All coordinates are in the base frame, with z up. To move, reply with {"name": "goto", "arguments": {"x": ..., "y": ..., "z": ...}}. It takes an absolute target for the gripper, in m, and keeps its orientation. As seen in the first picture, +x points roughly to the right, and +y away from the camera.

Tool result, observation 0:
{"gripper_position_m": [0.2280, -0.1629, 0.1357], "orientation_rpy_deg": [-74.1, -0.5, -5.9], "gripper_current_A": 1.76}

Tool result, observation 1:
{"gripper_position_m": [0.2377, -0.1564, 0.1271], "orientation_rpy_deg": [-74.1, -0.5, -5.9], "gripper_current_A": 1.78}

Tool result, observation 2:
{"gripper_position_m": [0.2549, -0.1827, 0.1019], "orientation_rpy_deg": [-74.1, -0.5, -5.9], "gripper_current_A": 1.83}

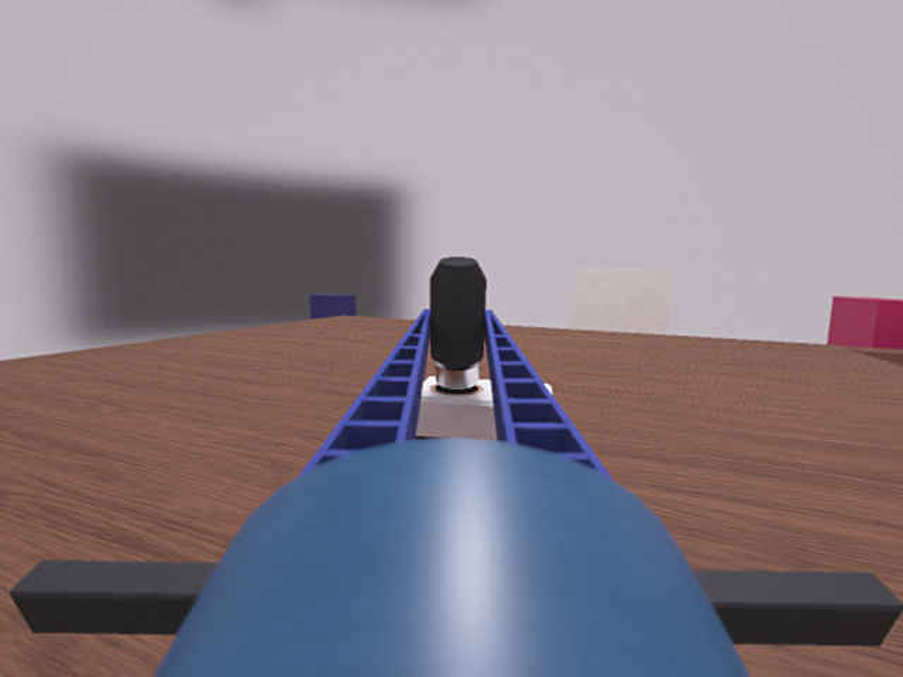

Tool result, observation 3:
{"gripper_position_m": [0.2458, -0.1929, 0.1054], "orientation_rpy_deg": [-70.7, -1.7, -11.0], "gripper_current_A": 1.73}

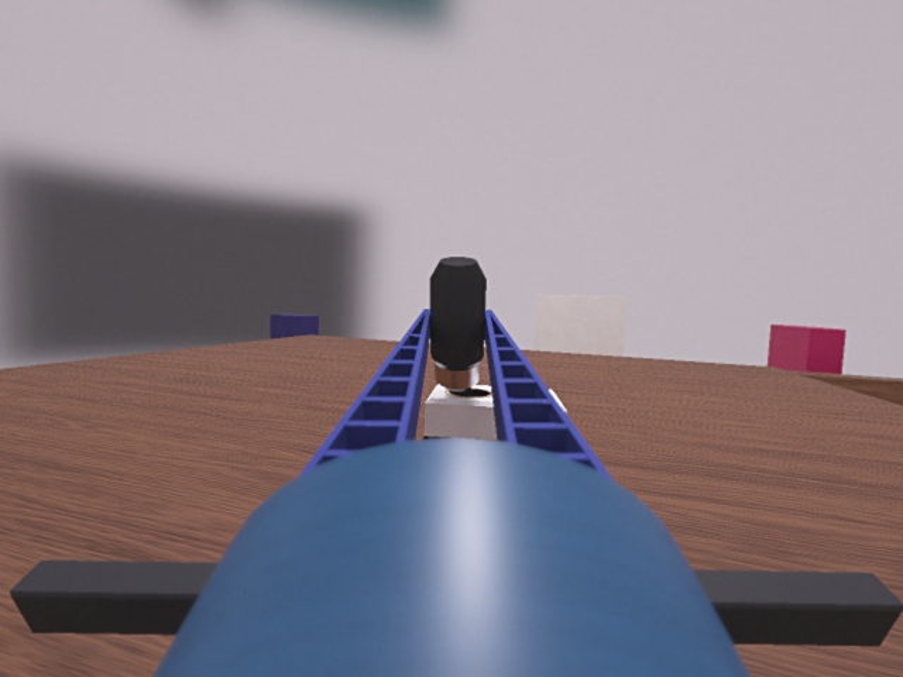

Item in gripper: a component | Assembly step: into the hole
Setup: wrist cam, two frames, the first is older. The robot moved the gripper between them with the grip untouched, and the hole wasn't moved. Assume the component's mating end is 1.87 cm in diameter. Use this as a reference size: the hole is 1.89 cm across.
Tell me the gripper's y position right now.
-0.1929
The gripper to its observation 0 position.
{"name": "goto", "arguments": {"x": 0.2280, "y": -0.1629, "z": 0.1357}}
